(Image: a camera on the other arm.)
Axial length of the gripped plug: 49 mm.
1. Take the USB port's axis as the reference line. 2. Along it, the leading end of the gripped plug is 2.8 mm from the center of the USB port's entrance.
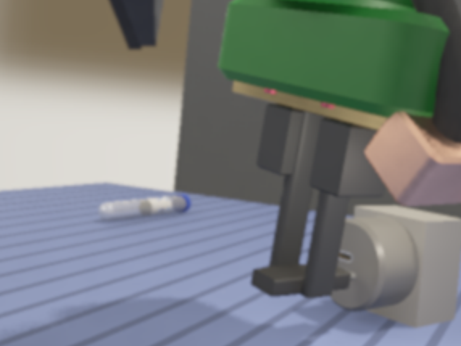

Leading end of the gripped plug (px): (350, 274)
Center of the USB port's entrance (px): (344, 256)
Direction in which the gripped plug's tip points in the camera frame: [0.71, 0.08, 0.70]
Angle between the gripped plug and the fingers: 89°
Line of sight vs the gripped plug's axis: 45°
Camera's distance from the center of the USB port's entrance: 31.2 cm
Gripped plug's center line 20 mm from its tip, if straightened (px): (316, 278)
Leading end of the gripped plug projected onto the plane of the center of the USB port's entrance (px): (354, 273)

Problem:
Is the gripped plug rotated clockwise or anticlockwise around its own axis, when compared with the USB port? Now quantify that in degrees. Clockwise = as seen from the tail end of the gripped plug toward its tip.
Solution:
Hard to tell from this view: probably between 13° clockwise and 17° anticlockwise. I'd look again from closer, or from another side.

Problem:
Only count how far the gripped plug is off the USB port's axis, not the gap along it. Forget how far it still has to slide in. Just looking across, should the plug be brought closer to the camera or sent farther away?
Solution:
farther away

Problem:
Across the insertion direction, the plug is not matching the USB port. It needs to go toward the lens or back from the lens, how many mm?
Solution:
Back from the lens, 5 mm.

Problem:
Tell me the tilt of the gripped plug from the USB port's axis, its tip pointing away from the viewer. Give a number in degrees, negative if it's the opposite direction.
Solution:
0

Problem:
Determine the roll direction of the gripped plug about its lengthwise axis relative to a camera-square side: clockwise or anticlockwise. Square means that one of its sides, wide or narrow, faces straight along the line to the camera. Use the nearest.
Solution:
Clockwise
